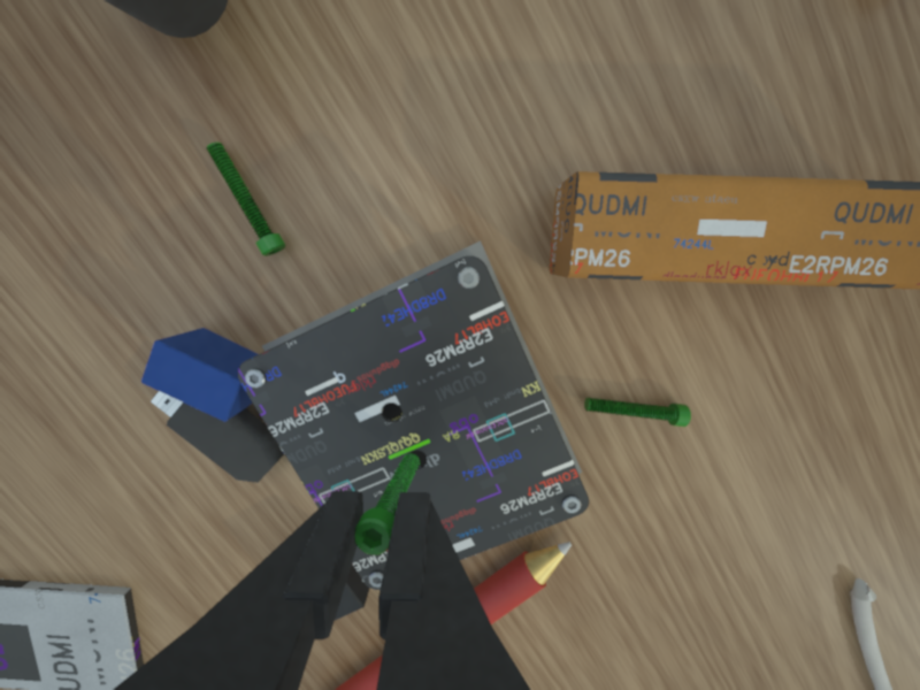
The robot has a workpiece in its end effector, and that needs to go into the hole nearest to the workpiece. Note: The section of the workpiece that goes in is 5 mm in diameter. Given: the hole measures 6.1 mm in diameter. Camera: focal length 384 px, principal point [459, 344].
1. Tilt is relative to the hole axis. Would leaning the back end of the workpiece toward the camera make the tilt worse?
Yes

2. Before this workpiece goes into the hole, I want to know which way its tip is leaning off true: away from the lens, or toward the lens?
Away from the lens

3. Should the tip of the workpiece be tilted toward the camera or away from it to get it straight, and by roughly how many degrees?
Toward the camera, 4°

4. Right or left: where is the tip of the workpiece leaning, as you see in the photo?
right

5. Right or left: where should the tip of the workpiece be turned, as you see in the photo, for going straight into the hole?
left

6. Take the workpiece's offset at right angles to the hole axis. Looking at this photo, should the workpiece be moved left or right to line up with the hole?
It should be moved right.

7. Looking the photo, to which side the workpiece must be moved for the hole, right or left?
Right

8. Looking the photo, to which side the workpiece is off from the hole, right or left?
Left

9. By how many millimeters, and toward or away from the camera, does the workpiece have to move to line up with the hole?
1.6 mm away from the camera.

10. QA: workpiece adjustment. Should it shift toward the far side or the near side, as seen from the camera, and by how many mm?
Far side, 1.6 mm
